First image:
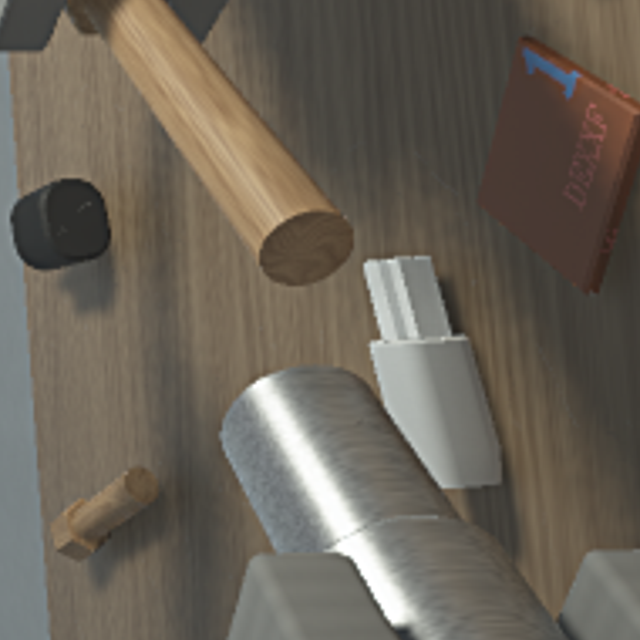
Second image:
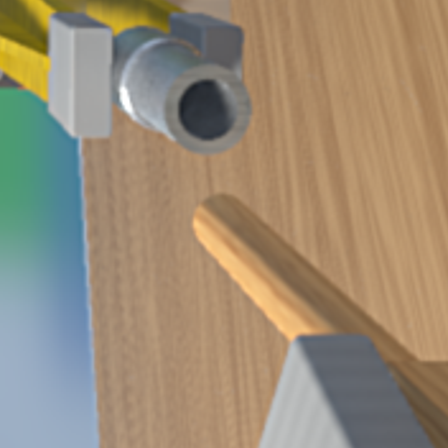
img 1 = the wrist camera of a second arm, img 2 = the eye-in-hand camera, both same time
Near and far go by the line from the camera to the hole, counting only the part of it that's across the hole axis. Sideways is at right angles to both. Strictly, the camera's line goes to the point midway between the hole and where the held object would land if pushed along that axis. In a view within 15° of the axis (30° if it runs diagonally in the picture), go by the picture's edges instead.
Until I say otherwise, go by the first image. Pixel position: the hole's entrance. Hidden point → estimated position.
(299, 424)

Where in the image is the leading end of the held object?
(306, 249)

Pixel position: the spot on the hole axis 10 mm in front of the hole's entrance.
(259, 357)

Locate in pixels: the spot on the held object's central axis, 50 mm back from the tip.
(134, 21)

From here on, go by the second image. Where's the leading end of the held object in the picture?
(221, 221)

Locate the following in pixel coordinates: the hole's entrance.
(207, 109)

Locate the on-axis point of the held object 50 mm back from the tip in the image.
(380, 380)

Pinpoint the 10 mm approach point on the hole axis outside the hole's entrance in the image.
(231, 124)

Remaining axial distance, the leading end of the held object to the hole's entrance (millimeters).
6.5 mm

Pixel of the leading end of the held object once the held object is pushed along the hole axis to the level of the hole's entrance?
(206, 208)

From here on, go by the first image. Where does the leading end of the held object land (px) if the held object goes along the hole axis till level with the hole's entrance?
(336, 289)

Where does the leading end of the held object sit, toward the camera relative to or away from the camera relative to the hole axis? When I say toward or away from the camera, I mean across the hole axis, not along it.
Toward

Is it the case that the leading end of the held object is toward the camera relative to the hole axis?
Yes

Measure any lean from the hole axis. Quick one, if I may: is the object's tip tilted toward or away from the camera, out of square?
Away

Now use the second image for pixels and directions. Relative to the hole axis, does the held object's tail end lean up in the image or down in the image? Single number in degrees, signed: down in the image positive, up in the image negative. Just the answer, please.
1.3
